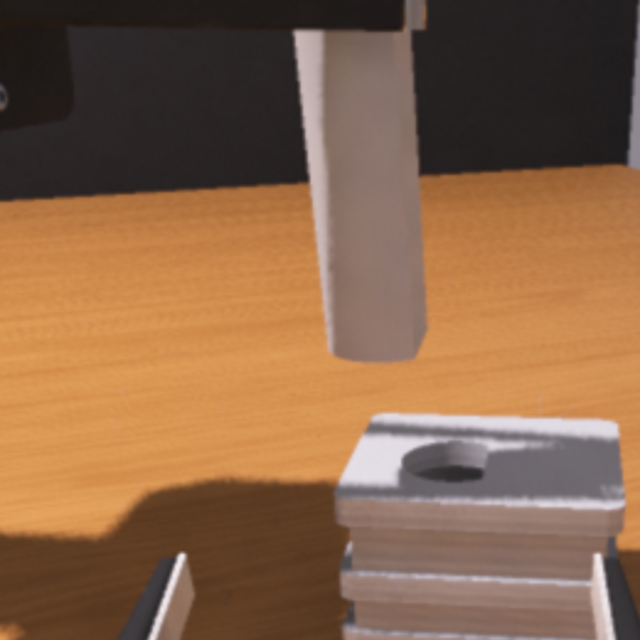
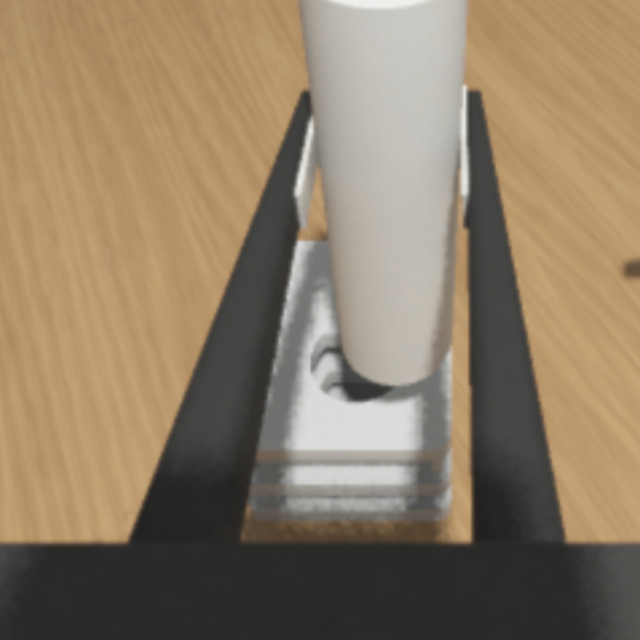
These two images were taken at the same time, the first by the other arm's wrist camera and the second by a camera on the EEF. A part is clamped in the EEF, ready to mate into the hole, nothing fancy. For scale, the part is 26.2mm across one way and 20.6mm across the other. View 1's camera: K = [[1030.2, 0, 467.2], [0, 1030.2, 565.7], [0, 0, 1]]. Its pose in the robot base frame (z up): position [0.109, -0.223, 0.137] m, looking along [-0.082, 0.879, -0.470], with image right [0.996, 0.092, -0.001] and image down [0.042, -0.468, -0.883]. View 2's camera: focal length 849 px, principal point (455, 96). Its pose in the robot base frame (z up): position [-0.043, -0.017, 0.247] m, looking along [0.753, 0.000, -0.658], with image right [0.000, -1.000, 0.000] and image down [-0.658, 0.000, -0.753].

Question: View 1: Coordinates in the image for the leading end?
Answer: (388, 344)

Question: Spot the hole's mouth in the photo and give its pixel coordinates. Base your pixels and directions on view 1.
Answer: (455, 460)

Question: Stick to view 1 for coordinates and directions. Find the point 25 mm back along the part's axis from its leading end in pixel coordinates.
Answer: (378, 226)

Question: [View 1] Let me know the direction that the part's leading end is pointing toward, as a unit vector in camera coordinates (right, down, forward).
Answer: [0.04, 0.87, 0.49]

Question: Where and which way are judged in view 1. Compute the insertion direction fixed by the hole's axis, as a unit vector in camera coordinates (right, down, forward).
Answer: [0.00, 0.88, 0.47]

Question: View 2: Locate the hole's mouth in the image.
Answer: (359, 358)

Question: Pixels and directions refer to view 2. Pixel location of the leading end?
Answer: (397, 333)

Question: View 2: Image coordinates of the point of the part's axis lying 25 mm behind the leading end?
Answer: (394, 270)

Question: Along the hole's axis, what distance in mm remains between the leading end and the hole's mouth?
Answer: 32.0 mm

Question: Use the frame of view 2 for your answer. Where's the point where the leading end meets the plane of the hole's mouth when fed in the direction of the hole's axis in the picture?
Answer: (402, 403)

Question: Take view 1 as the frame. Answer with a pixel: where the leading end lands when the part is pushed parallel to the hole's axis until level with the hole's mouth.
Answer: (393, 478)

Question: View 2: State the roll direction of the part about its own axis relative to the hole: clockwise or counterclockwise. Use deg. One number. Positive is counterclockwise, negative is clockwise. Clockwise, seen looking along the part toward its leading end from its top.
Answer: 0

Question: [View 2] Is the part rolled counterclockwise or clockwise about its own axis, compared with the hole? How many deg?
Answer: 0 deg

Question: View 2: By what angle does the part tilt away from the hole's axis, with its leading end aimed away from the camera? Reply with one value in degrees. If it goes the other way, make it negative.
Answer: 2

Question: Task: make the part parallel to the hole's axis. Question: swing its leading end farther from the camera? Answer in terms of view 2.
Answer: no

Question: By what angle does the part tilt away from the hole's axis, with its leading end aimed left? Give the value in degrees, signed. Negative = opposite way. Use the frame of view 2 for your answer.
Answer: 1

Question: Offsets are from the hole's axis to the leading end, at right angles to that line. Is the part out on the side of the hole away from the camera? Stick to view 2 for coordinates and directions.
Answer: No
